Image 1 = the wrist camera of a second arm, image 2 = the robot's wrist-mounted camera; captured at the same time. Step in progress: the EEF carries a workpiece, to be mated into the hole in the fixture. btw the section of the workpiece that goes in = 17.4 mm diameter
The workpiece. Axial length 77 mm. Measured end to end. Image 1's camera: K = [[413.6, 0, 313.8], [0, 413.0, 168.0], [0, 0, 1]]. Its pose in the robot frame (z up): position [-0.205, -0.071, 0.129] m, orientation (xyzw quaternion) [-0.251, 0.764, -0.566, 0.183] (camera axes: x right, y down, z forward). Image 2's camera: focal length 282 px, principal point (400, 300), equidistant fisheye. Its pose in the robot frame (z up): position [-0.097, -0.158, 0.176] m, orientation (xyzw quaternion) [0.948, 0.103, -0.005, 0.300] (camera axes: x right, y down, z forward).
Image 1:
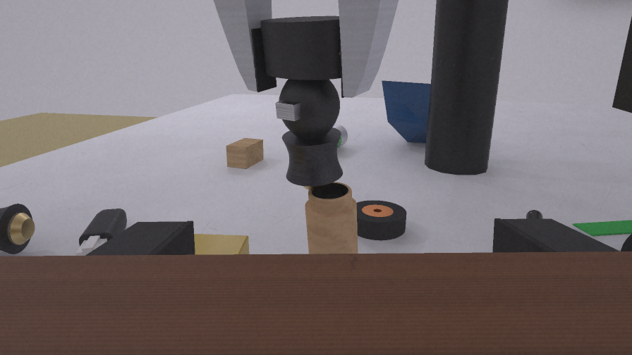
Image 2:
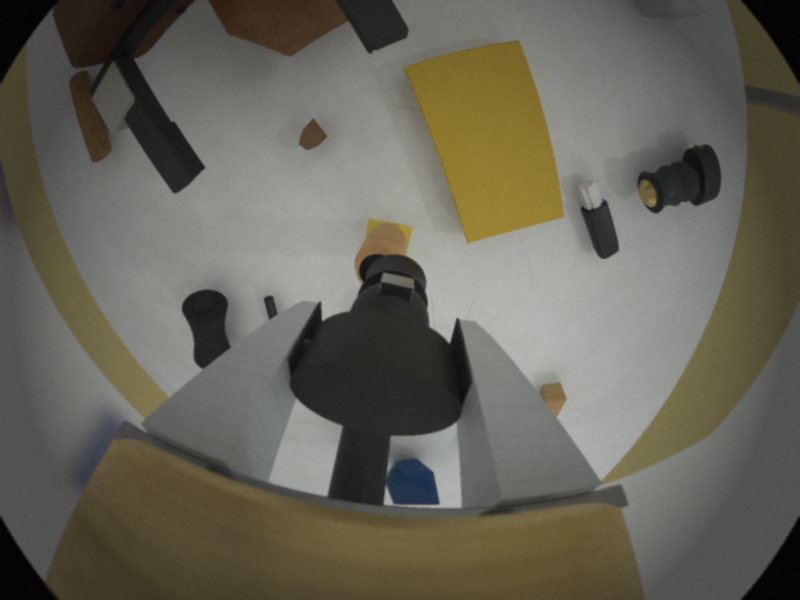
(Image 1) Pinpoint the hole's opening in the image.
(329, 190)
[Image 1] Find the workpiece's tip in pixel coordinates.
(315, 185)
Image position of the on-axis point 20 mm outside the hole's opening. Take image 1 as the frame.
(327, 151)
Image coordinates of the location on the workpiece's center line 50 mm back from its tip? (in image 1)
(307, 83)
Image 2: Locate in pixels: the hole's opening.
(377, 271)
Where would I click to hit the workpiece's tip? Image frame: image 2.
(396, 278)
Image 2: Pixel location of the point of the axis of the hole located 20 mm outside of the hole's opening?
(371, 290)
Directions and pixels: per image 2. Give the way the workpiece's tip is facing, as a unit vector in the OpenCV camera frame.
[0.06, -0.45, 0.89]
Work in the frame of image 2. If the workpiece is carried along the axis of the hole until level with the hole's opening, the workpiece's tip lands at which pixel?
(396, 278)
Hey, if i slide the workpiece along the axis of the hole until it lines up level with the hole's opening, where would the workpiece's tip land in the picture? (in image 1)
(315, 185)
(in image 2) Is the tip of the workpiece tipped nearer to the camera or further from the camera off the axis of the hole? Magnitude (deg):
Further, 1 degree
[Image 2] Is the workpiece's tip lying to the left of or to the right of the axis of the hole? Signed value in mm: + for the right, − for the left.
9.3
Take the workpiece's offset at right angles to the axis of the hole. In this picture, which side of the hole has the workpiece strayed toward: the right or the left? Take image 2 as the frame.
It has strayed toward the right.
